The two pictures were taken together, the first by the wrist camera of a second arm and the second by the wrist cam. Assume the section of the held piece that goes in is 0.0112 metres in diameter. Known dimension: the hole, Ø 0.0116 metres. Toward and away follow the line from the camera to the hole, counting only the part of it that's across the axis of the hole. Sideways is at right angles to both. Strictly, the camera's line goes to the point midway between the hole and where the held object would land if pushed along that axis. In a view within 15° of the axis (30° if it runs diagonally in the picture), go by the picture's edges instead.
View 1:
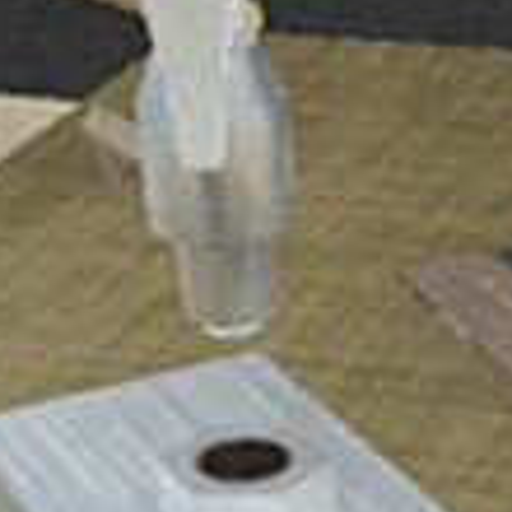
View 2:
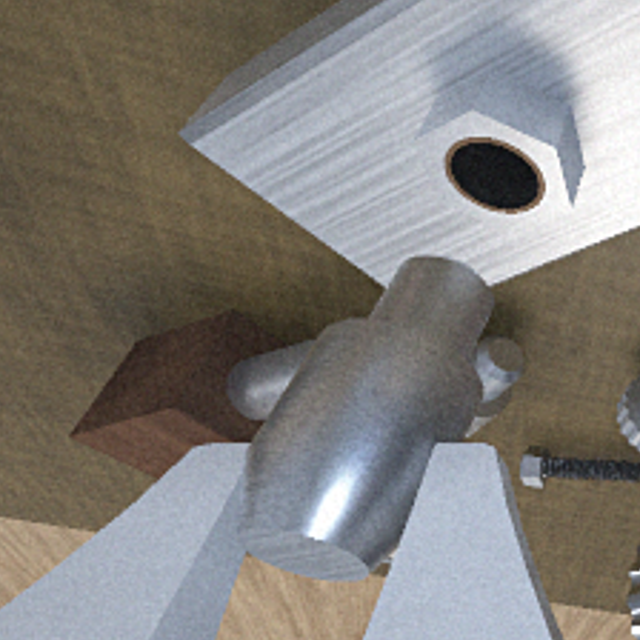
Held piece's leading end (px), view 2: (452, 279)
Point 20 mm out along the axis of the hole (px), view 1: (233, 310)
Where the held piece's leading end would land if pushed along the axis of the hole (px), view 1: (244, 460)
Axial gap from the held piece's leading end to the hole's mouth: 18.8 mm
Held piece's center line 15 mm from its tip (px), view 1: (221, 206)
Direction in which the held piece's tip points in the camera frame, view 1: [0.12, 0.91, 0.39]

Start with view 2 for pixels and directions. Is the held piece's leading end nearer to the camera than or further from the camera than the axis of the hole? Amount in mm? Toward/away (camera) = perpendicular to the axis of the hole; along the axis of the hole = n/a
0.0 mm
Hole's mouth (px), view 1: (244, 460)
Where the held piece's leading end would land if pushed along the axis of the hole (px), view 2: (495, 177)

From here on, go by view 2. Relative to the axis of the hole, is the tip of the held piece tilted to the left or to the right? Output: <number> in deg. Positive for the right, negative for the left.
4

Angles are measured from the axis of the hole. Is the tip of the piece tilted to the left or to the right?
The tip is tilted to the right.
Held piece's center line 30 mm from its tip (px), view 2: (333, 502)
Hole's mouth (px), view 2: (495, 177)
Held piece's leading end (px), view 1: (233, 320)
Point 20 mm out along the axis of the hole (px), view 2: (449, 286)
